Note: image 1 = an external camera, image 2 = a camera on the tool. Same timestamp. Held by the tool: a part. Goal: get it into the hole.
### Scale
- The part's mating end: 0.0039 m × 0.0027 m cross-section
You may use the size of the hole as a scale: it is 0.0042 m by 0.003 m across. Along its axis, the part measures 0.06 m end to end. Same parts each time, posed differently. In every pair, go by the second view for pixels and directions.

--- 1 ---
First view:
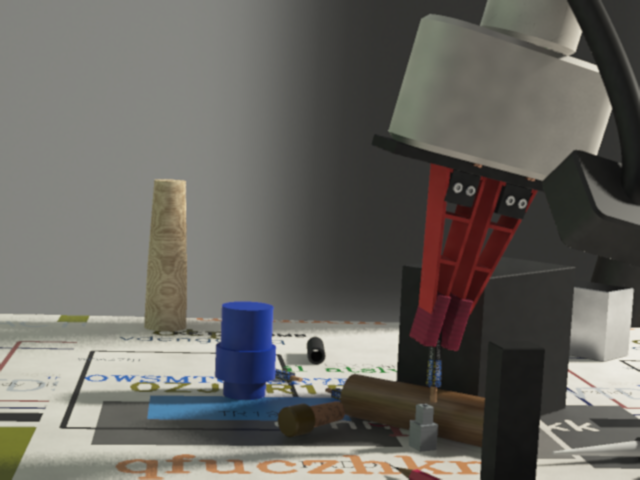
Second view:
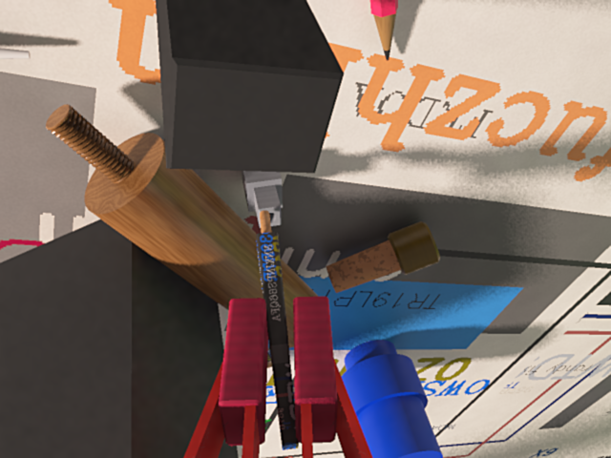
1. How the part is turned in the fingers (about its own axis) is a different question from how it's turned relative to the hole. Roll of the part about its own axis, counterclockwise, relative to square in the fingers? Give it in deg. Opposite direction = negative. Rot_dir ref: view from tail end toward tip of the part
-2

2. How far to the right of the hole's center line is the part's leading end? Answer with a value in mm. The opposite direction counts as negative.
-1.3

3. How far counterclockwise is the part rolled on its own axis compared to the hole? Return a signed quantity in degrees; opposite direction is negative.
0

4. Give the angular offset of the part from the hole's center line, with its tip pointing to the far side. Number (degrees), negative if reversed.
-8

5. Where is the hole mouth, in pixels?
(270, 218)

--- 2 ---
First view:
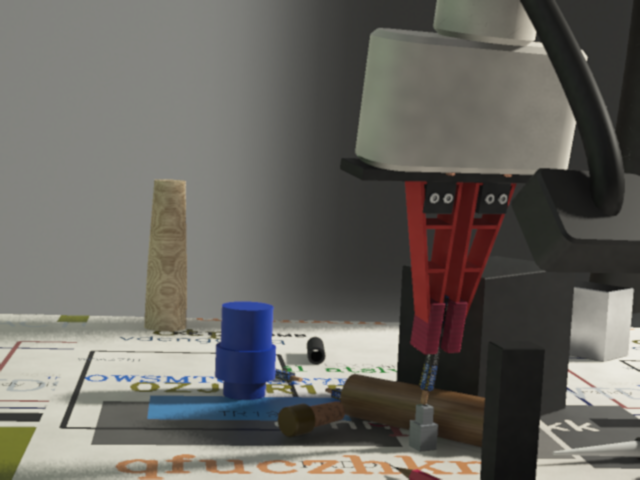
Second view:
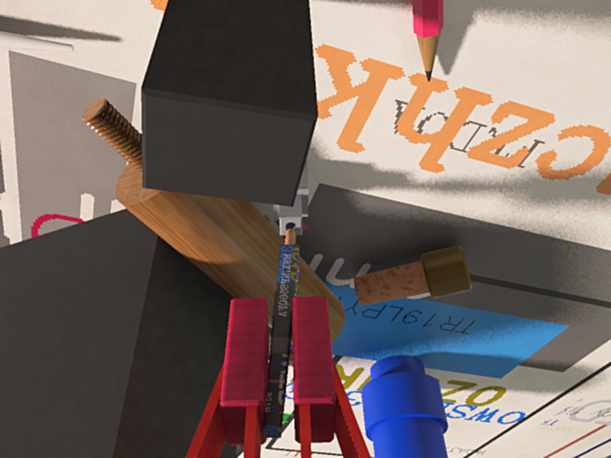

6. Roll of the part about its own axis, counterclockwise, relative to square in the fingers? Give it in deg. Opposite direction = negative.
0

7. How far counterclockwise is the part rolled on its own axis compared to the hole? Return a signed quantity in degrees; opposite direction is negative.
0

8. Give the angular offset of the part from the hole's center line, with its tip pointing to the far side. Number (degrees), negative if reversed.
8

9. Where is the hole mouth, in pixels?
(291, 227)

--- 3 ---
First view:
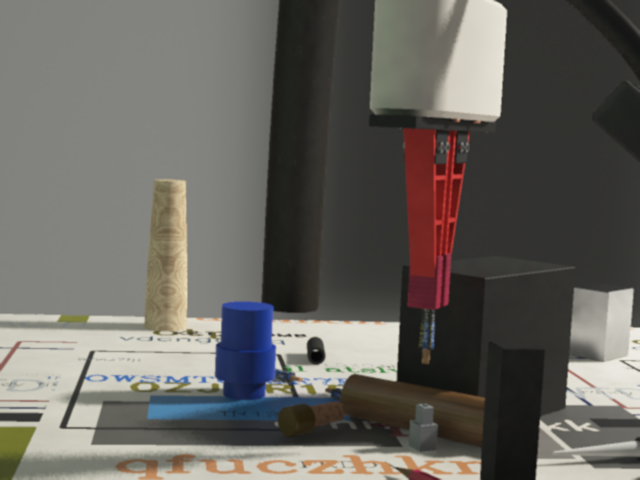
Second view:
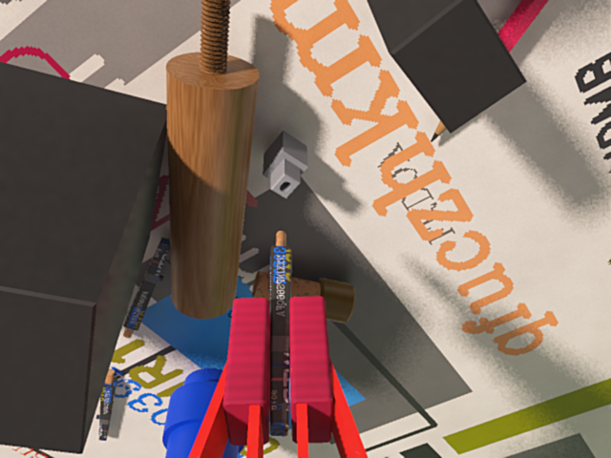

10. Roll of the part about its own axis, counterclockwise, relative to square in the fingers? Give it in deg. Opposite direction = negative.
-5

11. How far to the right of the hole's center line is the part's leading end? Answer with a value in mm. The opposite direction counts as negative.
-1.2

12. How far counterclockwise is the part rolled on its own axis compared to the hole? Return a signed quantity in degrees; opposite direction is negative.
33

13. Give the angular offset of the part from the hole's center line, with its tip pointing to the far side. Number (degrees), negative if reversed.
0

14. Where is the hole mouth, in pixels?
(285, 186)
